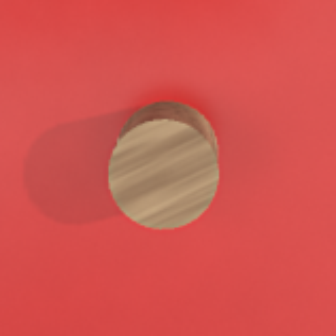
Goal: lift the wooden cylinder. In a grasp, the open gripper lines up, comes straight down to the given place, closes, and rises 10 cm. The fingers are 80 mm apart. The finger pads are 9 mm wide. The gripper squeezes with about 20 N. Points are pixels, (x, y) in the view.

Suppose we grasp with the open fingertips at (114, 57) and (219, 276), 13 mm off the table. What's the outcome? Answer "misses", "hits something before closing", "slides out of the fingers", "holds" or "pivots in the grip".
holds
